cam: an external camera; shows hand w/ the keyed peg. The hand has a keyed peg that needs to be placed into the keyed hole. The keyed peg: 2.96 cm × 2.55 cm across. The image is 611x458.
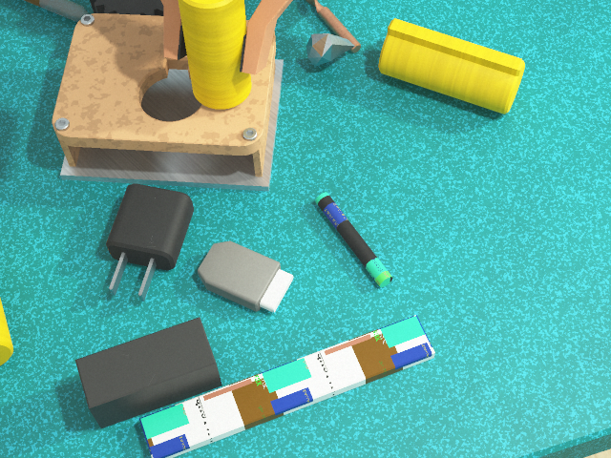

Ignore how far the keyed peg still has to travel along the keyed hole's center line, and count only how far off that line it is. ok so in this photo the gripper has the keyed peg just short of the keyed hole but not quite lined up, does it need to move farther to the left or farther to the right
farther to the left

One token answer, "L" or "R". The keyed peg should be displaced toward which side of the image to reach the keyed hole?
L

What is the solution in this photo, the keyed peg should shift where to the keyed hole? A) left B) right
A

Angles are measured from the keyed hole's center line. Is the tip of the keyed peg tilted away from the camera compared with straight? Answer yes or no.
no

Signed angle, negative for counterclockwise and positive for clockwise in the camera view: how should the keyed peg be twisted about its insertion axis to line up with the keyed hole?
-9.9°

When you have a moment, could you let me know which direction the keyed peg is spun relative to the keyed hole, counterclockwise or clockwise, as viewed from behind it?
Clockwise
